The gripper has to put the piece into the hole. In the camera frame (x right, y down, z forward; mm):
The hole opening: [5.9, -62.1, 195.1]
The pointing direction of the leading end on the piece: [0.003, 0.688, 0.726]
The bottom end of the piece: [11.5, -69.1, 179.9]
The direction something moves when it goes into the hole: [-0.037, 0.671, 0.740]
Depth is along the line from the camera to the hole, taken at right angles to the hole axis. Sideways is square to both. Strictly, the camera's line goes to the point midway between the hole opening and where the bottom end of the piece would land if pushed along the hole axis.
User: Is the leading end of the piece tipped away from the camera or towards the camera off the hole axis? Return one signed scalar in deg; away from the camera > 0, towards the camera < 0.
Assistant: -1
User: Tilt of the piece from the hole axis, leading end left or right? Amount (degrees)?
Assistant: right, 2°
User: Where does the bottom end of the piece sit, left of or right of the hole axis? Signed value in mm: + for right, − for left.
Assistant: +5
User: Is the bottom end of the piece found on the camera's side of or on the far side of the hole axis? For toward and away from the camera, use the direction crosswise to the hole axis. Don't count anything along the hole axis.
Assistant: camera's side
